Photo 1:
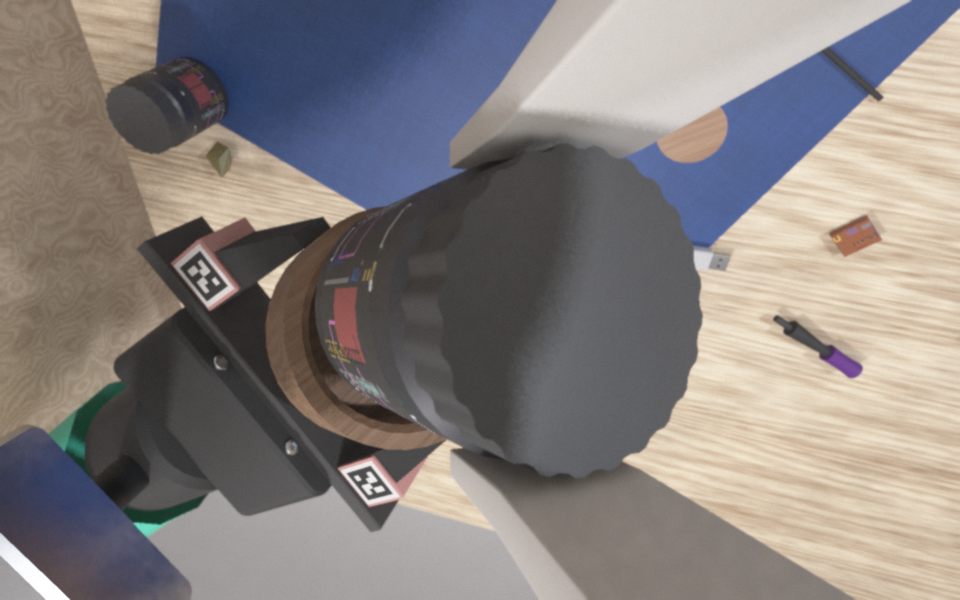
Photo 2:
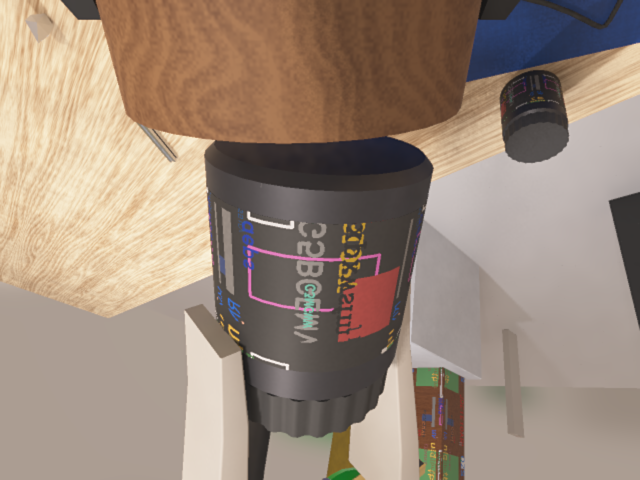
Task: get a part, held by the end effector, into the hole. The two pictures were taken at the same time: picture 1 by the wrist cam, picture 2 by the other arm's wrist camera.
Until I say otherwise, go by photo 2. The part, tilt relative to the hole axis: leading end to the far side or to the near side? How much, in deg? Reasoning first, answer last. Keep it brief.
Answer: Leading end at x=320, y=144
50 mm back along its center line: x=308, y=330
If it were straight, that would be at x=320, y=319
The difference has a component of 11.0 px to the near side
At about 2.6 px/mm, that's 11.0 / 2.6 = 4.2 mm
Its back end leans asin(4.2 / 50) = 5° that way, so its leading end points to the far side
Answer: far side, 5°
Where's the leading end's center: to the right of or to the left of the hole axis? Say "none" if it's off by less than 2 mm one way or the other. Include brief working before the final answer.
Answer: Leading end at x=320, y=144, hole at x=296, y=95
Gap along the axis ≈ 9.8 mm
Pushed straight in, it lands at x=320, y=95
Its miss has a component of 24.2 px right
Scale that way ≈ 5.07 px/mm
Offset = 24.2 / 5.07 = 4.8 mm
Answer: right
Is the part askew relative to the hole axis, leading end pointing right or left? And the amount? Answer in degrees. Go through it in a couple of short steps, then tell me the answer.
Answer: Leading end at x=320, y=144
50 mm back along its center line: x=308, y=330
If it were straight, that would be at x=320, y=319
The difference has a component of 12.2 px left
At about 3.62 px/mm, that's 12.2 / 3.62 = 3.4 mm
Its back end leans asin(3.4 / 50) = 4° that way, so its leading end points right
Answer: right, 4°
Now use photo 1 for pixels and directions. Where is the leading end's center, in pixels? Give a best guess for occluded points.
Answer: x=415, y=306
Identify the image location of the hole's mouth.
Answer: x=410, y=324
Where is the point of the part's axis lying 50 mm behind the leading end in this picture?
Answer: x=534, y=309
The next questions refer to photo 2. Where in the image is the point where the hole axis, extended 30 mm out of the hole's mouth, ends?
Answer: x=300, y=227
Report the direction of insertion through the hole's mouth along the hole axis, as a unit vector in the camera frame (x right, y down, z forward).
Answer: [0.00, -0.85, -0.53]
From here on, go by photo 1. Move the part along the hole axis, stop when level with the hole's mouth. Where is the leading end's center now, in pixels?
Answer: x=399, y=309
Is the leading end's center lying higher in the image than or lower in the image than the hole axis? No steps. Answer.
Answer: higher
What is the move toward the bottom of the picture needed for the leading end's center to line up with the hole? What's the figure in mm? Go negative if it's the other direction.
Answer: +4.3
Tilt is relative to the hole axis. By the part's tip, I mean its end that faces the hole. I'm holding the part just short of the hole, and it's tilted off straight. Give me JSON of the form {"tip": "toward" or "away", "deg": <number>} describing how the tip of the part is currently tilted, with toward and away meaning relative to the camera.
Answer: {"tip": "away", "deg": 3}
